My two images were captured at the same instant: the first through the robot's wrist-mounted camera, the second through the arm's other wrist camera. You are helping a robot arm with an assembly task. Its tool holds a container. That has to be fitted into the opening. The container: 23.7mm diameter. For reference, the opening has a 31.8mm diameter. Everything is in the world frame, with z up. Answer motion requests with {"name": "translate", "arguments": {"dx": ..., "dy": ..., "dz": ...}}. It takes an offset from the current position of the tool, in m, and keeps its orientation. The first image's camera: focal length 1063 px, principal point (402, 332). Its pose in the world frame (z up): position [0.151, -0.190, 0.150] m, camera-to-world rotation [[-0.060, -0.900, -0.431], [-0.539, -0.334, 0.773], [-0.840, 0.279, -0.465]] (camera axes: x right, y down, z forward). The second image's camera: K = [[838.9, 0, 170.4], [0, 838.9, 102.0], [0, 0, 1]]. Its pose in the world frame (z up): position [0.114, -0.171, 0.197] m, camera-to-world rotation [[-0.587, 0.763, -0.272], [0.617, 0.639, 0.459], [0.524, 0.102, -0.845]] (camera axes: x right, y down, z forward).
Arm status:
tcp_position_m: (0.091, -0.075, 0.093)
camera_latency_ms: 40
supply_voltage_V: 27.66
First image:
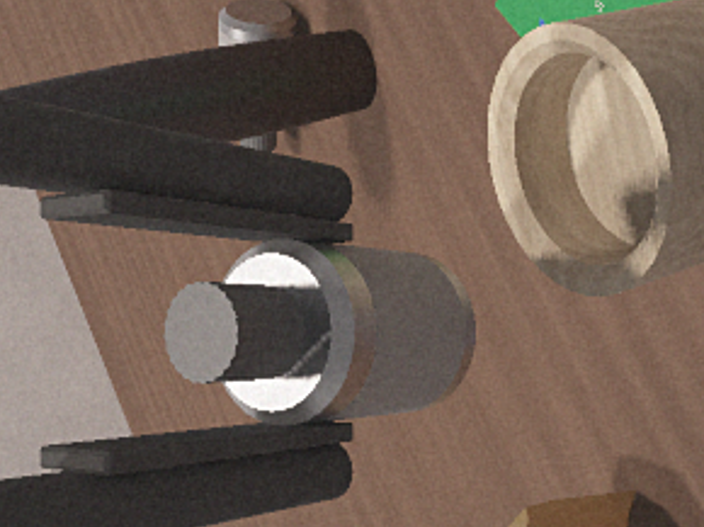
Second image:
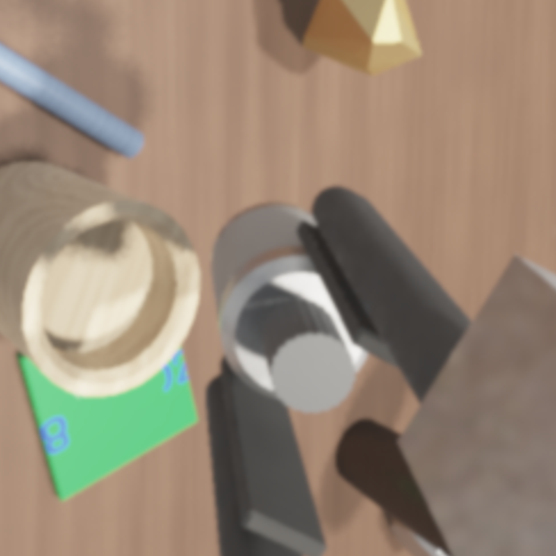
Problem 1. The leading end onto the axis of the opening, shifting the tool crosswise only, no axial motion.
{"name": "translate", "arguments": {"dx": 0.023, "dy": -0.007, "dz": 0.000}}
